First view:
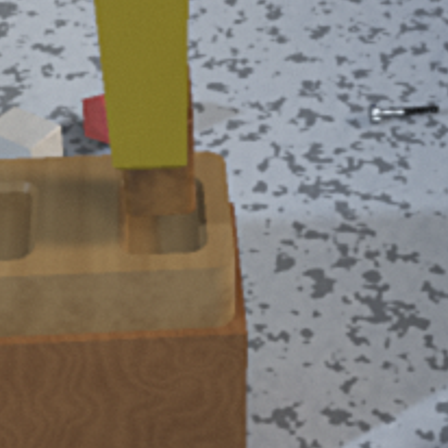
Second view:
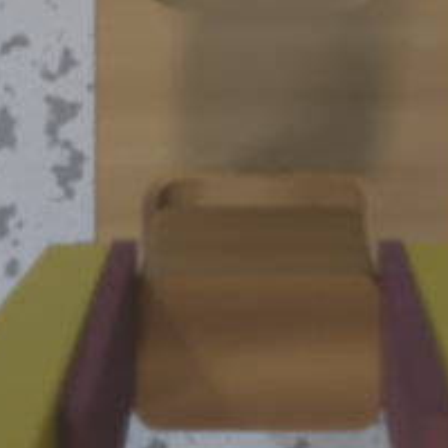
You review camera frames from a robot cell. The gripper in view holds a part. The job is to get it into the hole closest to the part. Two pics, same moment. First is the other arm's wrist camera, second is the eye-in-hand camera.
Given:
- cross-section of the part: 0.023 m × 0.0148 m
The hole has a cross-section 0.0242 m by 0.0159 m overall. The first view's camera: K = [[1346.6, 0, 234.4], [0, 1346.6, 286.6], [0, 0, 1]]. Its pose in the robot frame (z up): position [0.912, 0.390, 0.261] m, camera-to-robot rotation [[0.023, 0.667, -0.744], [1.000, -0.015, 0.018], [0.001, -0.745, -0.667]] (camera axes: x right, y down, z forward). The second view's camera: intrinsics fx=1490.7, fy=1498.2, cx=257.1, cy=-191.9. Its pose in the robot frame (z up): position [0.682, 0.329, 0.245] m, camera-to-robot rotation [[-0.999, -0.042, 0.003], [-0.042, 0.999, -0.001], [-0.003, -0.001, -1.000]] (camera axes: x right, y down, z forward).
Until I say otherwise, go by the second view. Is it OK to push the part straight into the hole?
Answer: Yes. It's lined up and straight, so guide it straight in.
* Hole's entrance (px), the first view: [162, 213]
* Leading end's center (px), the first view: [159, 182]
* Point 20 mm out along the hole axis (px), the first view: [158, 139]
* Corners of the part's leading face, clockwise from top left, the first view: [124, 152], [191, 149], [196, 214], [125, 217]
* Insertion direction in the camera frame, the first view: [0.00, 0.74, 0.67]
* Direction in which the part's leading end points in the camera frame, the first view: [0.00, 0.75, 0.67]
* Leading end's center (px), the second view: [257, 274]
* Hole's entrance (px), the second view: [261, 251]
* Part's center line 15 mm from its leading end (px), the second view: [257, 321]
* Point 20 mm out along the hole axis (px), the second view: [261, 310]
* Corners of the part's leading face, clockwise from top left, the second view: [151, 205], [363, 205], [363, 342], [151, 342]
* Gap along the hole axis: 9 mm
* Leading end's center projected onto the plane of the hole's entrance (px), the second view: [257, 249]
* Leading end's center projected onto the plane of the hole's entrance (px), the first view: [161, 215]
